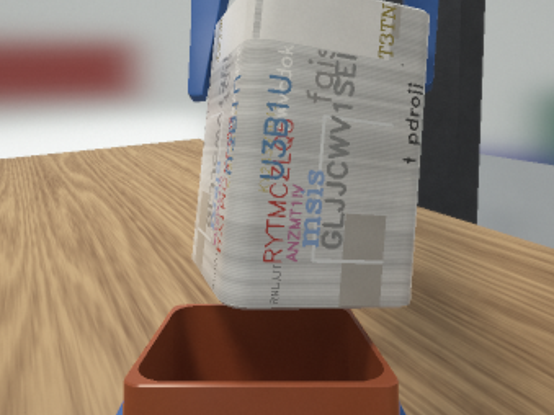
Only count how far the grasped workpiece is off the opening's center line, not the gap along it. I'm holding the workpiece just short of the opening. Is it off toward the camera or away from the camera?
It's off away from the camera.

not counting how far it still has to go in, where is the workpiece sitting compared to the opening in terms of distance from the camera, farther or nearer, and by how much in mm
farther, 9.2 mm

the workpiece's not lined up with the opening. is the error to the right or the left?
to the right

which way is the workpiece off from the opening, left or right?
right

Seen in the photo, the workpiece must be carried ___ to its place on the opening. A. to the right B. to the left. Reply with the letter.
B

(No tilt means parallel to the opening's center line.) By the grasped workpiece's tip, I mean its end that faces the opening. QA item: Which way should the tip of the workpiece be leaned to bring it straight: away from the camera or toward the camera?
The tip should be leaned 2° toward the camera.

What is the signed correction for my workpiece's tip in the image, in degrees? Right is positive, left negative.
5°
